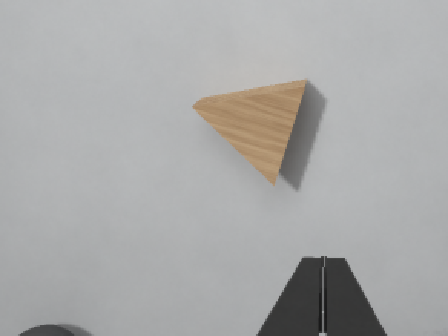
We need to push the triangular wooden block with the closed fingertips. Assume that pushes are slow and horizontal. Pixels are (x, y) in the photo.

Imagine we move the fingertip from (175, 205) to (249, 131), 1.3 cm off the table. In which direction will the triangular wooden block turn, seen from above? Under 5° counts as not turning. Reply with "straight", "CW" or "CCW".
straight
